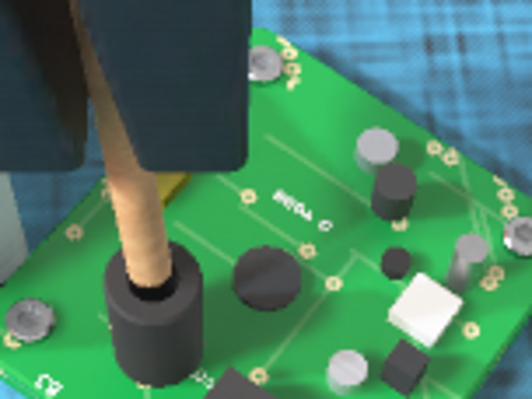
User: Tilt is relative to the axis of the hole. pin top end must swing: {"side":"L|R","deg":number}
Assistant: {"side":"R","deg":4.2}
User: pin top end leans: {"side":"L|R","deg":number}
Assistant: {"side":"L","deg":4.2}
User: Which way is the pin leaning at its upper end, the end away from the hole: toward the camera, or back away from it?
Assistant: Back away from it
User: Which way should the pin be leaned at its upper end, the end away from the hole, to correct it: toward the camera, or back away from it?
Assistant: Toward the camera
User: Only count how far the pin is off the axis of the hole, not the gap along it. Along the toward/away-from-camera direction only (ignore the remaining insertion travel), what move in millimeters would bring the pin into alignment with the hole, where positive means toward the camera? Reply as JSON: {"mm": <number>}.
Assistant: {"mm": 1}
